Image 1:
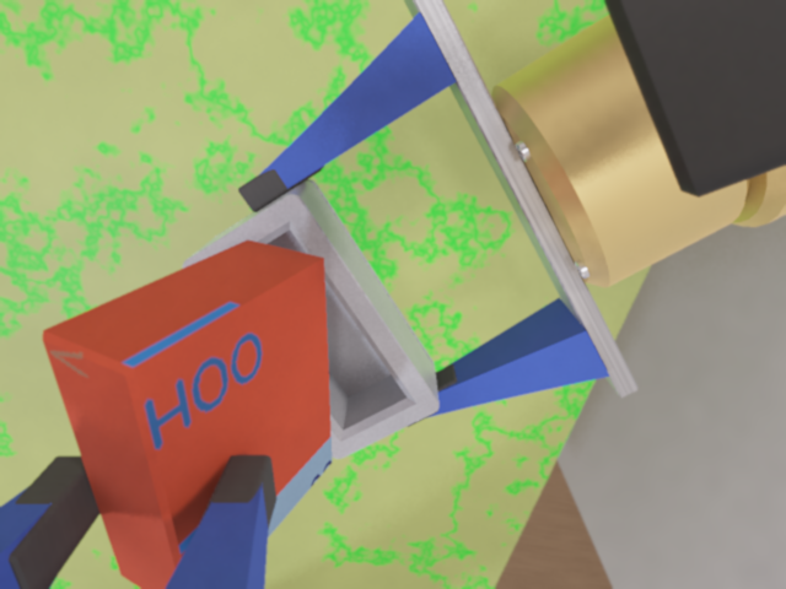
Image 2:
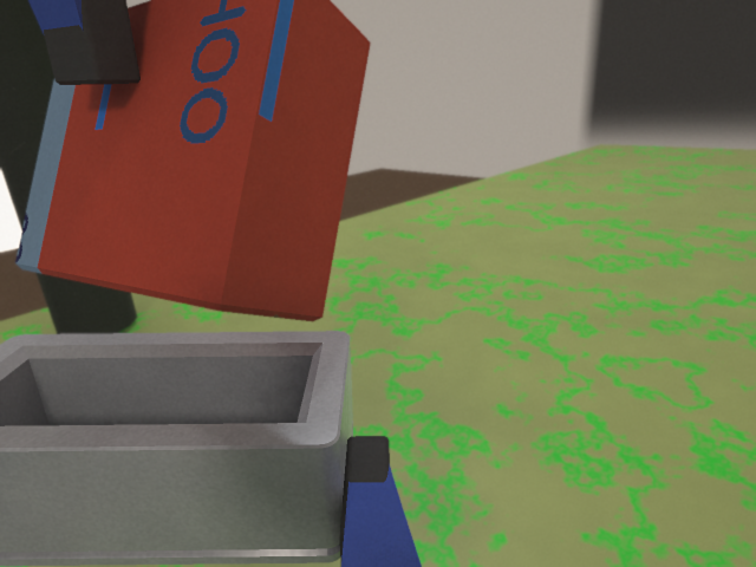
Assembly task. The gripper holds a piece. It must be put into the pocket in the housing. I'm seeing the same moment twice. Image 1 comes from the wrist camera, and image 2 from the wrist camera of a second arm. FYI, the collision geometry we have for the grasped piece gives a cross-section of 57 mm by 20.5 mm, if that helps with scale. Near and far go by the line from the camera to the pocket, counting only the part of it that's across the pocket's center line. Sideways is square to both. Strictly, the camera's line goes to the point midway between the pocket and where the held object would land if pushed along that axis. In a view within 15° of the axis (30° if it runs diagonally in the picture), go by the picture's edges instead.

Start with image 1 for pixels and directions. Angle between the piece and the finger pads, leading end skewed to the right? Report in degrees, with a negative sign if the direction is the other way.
27
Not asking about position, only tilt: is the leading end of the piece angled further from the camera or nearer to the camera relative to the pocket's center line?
nearer
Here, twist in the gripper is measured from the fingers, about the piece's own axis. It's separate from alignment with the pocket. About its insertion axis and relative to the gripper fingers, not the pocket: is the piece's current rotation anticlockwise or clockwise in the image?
clockwise
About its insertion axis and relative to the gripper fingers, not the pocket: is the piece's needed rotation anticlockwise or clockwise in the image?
anticlockwise
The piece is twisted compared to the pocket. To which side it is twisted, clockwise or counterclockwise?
Clockwise
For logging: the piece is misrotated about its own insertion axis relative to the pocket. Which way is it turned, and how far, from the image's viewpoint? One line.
clockwise 34 degrees
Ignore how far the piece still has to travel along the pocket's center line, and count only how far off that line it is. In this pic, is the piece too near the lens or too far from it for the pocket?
Too near
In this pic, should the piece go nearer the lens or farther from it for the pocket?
Farther
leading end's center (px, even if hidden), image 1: [295, 356]
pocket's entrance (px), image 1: [317, 341]
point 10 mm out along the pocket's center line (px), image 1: [311, 359]
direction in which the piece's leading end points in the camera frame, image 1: [0.46, -0.39, 0.80]
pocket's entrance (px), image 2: [145, 379]
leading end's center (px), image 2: [155, 293]
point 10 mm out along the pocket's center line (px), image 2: [134, 330]
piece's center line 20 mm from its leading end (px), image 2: [177, 180]
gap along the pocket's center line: 17.2 mm
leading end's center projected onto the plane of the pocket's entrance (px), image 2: [172, 379]
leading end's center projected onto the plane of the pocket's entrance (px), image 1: [307, 326]
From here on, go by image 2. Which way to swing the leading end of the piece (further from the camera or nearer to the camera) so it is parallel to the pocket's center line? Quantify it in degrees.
further, 18°
